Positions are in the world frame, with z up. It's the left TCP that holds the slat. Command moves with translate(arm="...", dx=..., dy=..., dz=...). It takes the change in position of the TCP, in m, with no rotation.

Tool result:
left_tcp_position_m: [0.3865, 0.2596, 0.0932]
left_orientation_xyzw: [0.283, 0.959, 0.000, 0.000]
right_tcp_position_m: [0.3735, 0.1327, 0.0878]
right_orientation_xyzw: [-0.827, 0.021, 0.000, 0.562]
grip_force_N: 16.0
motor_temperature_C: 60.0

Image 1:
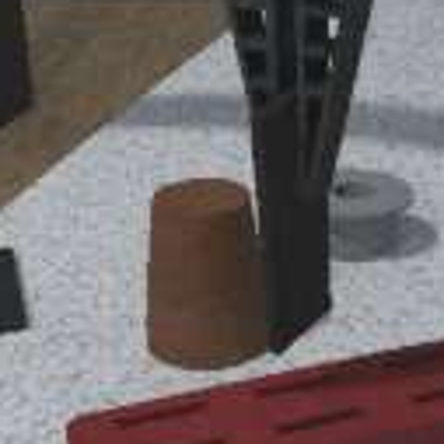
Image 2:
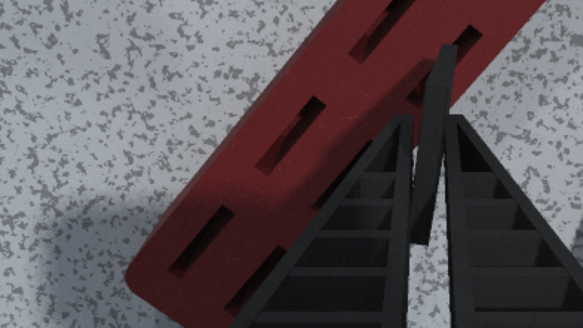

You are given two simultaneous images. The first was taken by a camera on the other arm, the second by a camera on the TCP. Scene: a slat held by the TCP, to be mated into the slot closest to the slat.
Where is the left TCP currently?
[0.3865, 0.2596, 0.0932]
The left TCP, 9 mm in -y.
translate(arm="left", dx=0.0000, dy=-0.0090, dz=0.0000)
